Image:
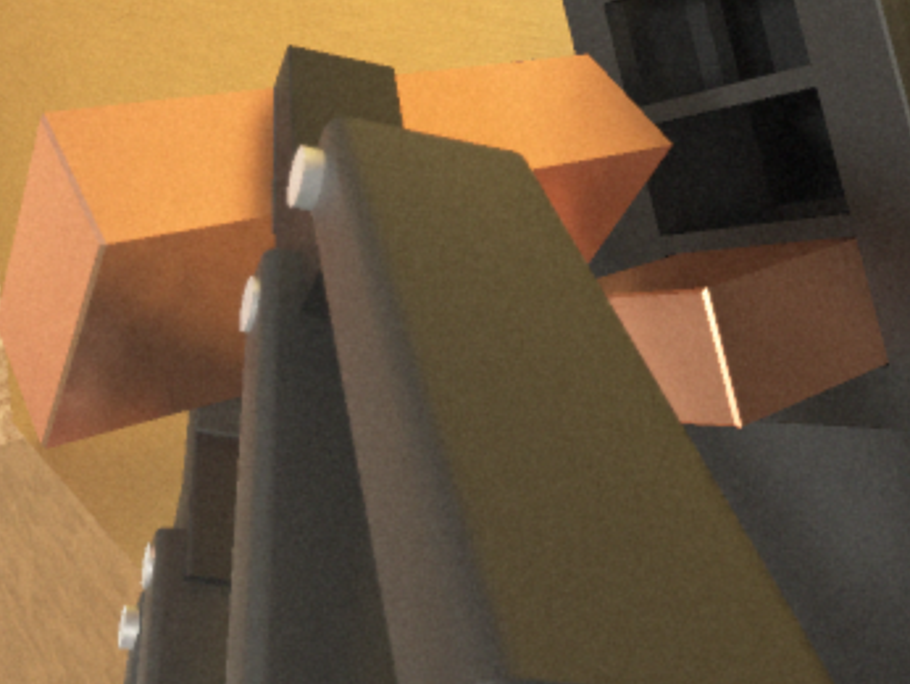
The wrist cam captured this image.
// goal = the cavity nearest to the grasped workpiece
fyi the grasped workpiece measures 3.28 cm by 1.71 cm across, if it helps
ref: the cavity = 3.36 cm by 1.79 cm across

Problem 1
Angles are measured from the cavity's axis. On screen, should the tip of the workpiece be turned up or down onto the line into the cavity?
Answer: up
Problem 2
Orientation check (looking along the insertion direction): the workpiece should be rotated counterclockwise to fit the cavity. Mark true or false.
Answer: False
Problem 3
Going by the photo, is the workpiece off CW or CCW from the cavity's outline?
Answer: It's off 36° CCW.
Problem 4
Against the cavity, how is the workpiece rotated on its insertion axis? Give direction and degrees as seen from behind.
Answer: Anticlockwise 36°
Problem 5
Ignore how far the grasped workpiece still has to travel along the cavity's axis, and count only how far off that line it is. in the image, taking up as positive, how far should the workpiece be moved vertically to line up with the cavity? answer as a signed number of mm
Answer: -2.7 mm
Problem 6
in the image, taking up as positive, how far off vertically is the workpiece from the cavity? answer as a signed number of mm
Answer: +2.7 mm
